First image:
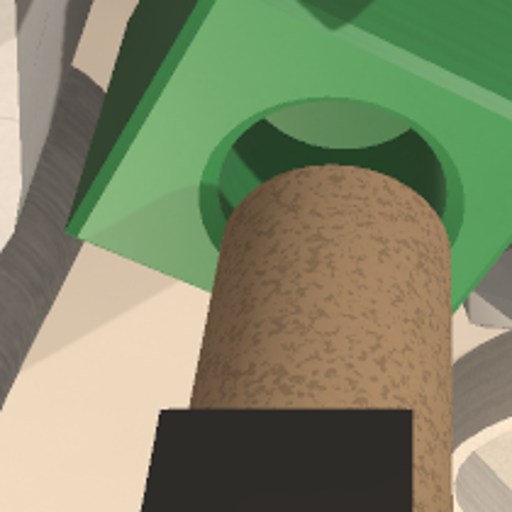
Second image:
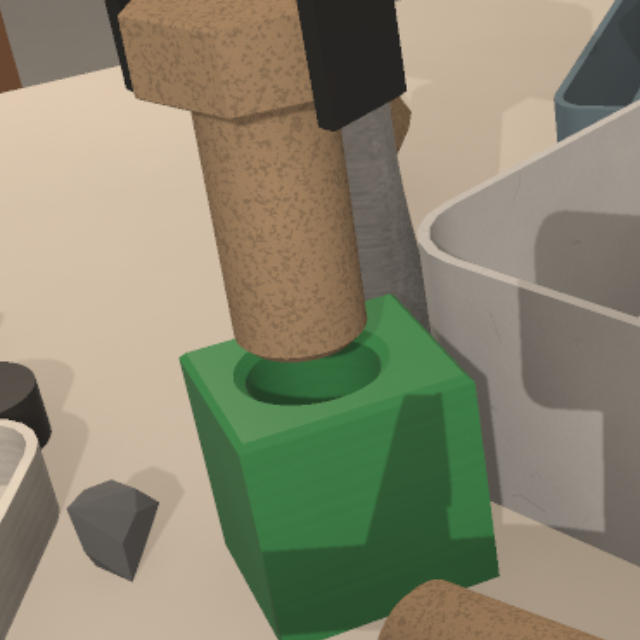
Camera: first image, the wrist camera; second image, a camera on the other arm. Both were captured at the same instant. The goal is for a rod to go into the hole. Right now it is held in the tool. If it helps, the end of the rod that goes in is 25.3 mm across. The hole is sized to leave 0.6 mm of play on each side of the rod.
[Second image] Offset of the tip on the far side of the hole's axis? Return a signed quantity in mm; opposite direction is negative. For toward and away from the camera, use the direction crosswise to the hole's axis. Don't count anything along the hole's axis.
-0.6
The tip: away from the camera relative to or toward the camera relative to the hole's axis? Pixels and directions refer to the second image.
Toward
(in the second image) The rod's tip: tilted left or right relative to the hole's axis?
Left
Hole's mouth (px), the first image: x=331, y=205
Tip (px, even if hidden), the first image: x=337, y=245
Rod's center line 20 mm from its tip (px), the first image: x=325, y=374
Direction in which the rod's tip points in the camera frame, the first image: [0.02, -0.53, 0.85]
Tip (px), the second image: x=302, y=334
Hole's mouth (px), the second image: x=311, y=364
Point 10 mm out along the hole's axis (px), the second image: x=303, y=318
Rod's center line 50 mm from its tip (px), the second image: x=260, y=80
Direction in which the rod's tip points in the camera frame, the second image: [0.05, 0.82, 0.57]
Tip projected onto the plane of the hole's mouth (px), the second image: x=308, y=366
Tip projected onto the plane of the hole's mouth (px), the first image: x=339, y=205
